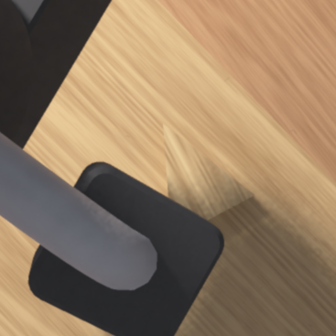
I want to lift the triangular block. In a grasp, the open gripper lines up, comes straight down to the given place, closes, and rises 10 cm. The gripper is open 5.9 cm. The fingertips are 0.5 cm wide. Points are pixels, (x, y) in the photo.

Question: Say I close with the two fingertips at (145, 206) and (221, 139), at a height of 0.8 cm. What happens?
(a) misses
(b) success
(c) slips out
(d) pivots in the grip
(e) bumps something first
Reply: b
